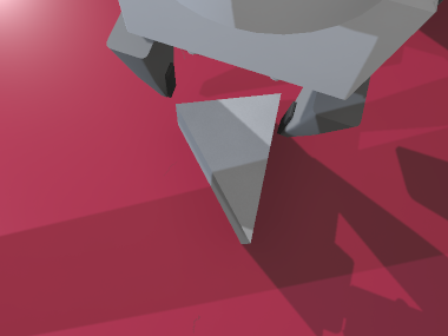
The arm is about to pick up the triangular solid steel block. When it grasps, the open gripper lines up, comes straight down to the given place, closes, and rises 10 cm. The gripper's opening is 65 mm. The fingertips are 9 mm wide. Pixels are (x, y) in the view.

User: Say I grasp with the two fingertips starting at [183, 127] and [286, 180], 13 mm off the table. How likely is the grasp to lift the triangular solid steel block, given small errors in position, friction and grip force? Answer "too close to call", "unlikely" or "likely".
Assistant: unlikely
